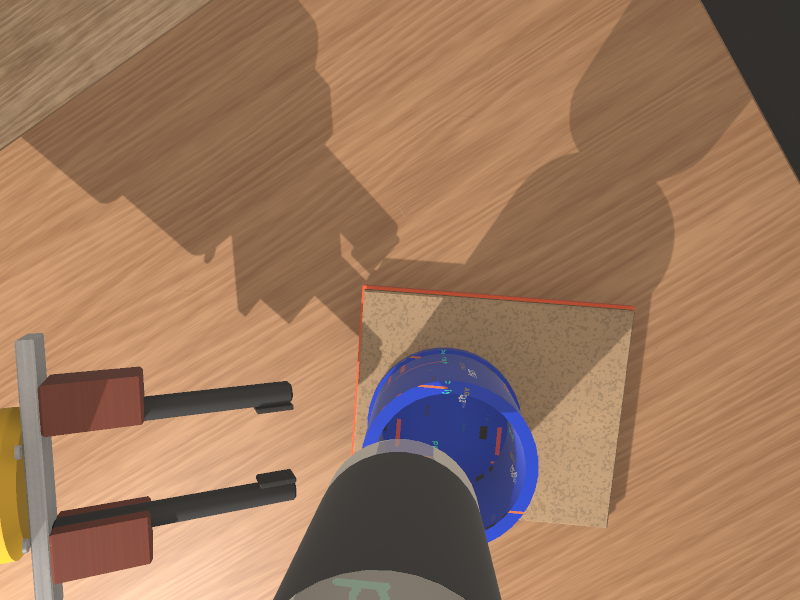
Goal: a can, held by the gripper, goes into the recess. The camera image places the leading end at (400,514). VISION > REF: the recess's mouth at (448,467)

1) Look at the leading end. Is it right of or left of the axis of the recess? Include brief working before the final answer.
Leading end at (400,514), recess at (448,467)
Gap along the axis ≈ 34.0 mm
Pushed straight in, it lands at (403,473)
Its miss has a component of 45.0 px left
Scale that way ≈ 2.41 px/mm
Offset = 45.0 / 2.41 = 18.7 mm
Answer: left
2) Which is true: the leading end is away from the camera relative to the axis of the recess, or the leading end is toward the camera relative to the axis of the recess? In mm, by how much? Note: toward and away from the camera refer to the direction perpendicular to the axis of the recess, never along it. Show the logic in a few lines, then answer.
Leading end at (400,514), recess at (448,467)
Gap along the axis ≈ 34.0 mm
Pushed straight in, it lands at (403,473)
Its miss has a component of 5.6 px away from the camera
Scale that way ≈ 2.3 px/mm
Offset = 5.6 / 2.3 = 2.4 mm
Answer: 2.4 mm away
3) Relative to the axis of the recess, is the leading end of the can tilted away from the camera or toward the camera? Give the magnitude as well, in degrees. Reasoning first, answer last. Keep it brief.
If it were straight, the can would be seen about 28° from end-on
It's seen about 22° from end-on
Its tail end leans 28 - 22 = 6° toward the camera, so its leading end points away from the camera
Answer: 6 degrees away
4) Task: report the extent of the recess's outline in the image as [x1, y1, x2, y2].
[373, 393, 525, 538]
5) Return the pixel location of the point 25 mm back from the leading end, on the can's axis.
(397,546)
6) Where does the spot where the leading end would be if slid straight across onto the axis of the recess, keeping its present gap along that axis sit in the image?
(453,507)
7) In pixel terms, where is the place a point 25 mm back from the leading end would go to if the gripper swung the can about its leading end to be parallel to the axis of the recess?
(397,554)
